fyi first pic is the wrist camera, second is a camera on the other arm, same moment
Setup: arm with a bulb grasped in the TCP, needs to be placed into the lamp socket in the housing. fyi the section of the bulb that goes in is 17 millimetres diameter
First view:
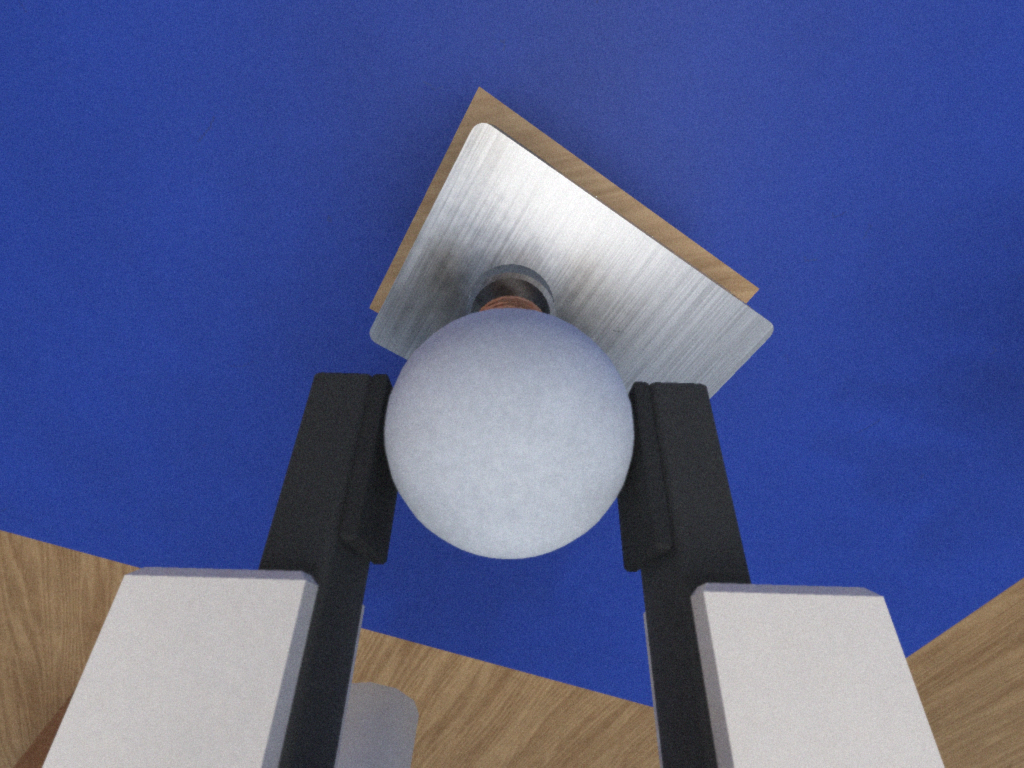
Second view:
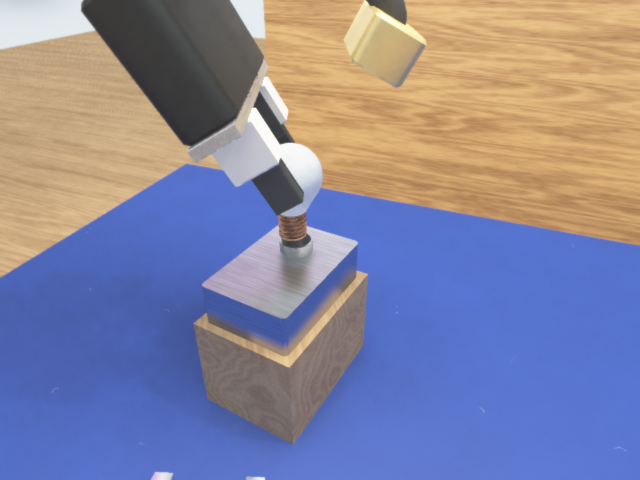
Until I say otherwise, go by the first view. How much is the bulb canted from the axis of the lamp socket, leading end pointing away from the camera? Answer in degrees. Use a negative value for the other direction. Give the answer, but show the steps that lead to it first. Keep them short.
If it were straight, the bulb would be seen about 22° from end-on
It's seen about 22° from end-on
Its back end leans 22 - 22 = 0°
Answer: 0
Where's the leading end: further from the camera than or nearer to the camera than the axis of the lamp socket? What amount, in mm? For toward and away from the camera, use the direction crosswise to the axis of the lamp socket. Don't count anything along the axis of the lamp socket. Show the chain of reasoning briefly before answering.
The first view: leading end at [510, 331], lamp socket at [510, 317]
The second view: leading end at [292, 234], lamp socket at [296, 239]
Let g be the gap along the axis, d the offset away from the first view's camera, and s the offset to the right in the first view
s ≈ 0.1 mm
In the first view it looks 3.0 mm out along the axis: 0.35 g + 0.94 d = 3.0
In the second view it looks 3.0 mm out along the axis: 0.85 g + 0.04 d - 0.53 s = 3.0
Solving: g = 3.5 mm, d = 1.9 mm
Answer: 1.9 mm further
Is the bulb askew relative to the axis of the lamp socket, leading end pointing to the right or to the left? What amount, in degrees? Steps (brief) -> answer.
Leading end at [510, 331]
50 mm back along its center line: [508, 485]
If it were straight, that would be at [504, 485]
The difference has a component of 4.2 px to the right
At about 8.09 px/mm, that's 4.2 / 8.09 = 0.5 mm
Its back end leans asin(0.5 / 50) = 1° that way, so its leading end points to the left
Answer: 1° left
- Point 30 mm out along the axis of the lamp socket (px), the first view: [507, 381]
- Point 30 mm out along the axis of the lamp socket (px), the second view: [294, 194]
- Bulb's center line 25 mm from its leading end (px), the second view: [291, 196]
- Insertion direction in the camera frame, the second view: [0.00, 0.85, 0.53]
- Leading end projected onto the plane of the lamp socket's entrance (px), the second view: [293, 239]
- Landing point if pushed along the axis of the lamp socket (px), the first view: [510, 325]
